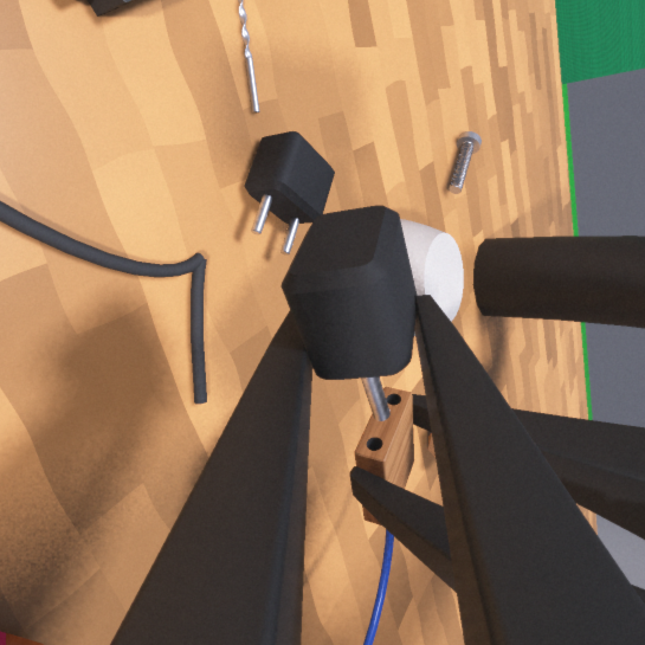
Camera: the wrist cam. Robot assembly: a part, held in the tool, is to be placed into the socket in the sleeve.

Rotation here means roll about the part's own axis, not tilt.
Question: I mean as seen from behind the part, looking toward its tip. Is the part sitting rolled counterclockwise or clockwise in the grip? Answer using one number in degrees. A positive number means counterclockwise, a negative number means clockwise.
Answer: -10

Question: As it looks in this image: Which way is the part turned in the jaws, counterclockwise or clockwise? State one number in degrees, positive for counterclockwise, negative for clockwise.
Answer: -10

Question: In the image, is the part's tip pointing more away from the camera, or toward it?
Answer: Away
